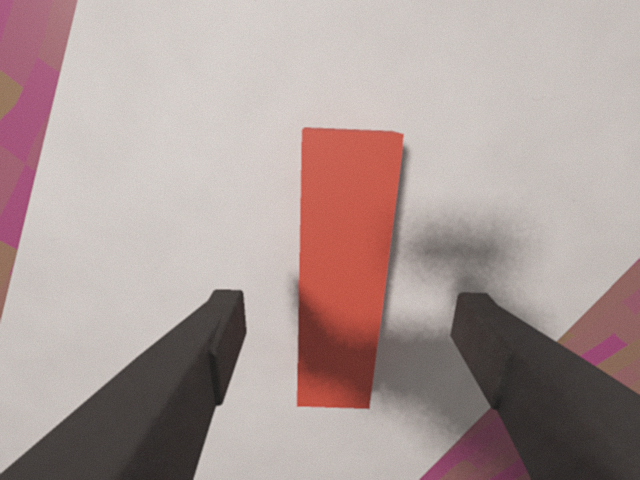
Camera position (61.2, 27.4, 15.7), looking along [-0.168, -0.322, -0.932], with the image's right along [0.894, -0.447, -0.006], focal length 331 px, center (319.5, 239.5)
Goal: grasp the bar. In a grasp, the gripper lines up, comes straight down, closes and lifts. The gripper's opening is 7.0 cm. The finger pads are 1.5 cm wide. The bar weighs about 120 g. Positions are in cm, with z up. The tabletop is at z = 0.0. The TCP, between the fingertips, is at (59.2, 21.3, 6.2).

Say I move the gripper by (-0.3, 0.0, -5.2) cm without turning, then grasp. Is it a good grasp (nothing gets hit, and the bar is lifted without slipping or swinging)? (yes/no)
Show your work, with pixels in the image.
Open fingertips: (263, 253) and (407, 255)
Their height above the table: 1.0 cm
Way in: clear.
The fingers overlap it by 1.3 cm from their tips.
Width at the pads: 3.9 cm
Once gripped, the pads press on it head-on.
Weight: about 120 g
Center of mass: (340, 281), 1.4 cm horizontally from the middle of where it's gripped
The pads can hold that.
Answer: yes

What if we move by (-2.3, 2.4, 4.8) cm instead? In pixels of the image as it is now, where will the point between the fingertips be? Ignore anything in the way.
(204, 406)

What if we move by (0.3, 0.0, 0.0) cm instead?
(356, 310)
